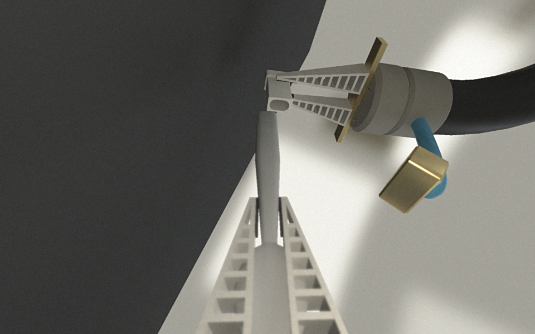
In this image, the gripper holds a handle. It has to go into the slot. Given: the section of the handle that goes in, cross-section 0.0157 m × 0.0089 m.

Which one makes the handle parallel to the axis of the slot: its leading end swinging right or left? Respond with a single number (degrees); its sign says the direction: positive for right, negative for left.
0
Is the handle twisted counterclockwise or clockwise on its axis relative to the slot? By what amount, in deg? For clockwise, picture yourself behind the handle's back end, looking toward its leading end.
9° counterclockwise
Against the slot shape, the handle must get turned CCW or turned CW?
CW
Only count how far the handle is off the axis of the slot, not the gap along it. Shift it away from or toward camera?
Away
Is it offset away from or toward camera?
Toward
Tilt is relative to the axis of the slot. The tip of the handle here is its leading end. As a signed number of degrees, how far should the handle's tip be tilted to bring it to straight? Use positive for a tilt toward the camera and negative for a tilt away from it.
+6°
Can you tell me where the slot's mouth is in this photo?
[279, 105]
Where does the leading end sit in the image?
[266, 113]
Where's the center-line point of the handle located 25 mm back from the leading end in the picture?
[267, 130]
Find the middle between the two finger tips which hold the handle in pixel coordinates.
[268, 200]
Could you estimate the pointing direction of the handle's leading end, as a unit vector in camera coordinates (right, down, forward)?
[-0.02, -0.65, 0.76]
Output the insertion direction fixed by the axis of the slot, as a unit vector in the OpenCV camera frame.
[-0.03, -0.72, 0.69]
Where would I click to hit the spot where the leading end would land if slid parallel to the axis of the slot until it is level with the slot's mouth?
[266, 98]
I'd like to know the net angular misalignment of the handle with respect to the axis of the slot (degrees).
6
